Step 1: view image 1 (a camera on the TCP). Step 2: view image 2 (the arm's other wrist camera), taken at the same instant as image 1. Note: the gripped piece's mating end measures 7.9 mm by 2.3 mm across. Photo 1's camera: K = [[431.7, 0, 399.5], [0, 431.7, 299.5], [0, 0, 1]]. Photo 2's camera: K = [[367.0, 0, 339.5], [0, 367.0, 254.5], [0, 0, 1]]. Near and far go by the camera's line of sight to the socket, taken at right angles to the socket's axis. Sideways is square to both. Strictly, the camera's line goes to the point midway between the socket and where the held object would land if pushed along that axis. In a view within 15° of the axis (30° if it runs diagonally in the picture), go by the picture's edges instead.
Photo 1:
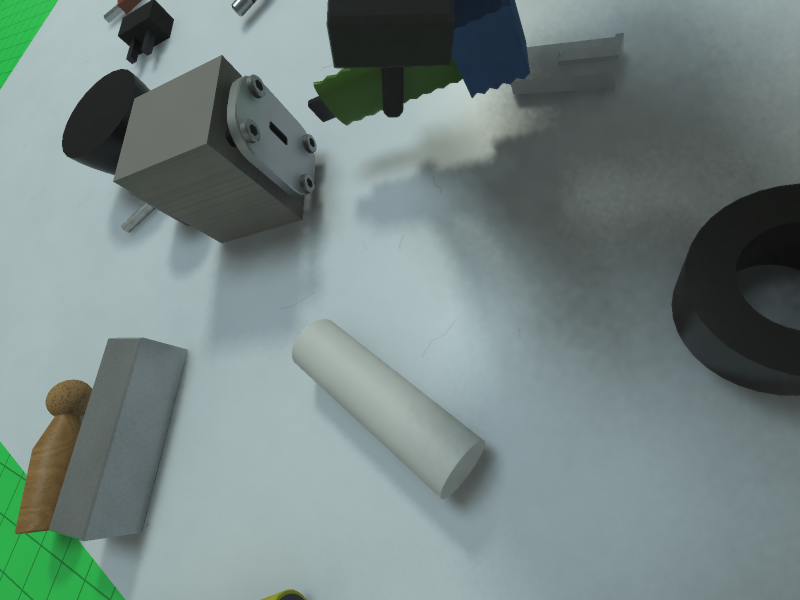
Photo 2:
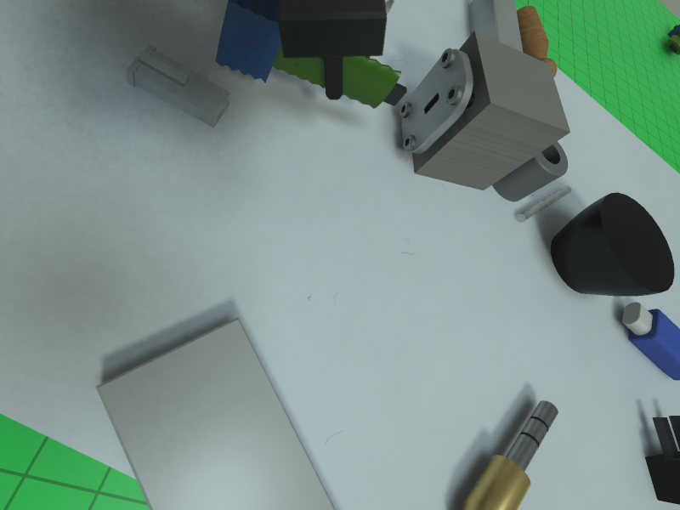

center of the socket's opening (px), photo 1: (278, 133)
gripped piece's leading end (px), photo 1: (315, 111)
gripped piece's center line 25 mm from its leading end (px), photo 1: (387, 81)
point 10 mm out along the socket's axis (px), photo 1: (305, 123)
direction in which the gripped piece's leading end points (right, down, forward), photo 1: [-0.89, 0.15, 0.44]
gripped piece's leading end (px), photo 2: (400, 96)
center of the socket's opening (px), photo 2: (431, 103)
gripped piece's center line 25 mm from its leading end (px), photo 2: (337, 69)
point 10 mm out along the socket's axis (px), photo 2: (408, 96)
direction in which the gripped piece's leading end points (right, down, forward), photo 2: [0.89, 0.18, 0.42]
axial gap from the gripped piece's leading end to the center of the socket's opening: 14.2 mm
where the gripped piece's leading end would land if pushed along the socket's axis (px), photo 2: (432, 107)
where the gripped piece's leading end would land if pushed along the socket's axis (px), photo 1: (278, 126)

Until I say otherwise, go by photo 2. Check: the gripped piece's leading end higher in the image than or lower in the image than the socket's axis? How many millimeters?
1.2 mm lower

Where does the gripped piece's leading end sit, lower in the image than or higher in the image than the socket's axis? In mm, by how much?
1.2 mm lower

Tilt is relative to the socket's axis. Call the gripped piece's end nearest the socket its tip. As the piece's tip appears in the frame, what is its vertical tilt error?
Tip tilted down

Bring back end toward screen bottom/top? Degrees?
Toward screen bottom, 4°

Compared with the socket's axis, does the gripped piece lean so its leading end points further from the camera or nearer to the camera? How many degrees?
1° further

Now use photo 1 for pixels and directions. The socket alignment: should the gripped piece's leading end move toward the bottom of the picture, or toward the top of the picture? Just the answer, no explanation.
down

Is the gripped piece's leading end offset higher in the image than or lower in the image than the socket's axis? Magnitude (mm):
1.9 mm higher

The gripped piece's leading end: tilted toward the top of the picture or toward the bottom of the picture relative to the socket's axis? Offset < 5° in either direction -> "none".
none

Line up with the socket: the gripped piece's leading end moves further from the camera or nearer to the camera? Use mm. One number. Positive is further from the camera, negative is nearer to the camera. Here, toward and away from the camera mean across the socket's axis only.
-1.5

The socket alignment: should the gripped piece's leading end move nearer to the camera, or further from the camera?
nearer
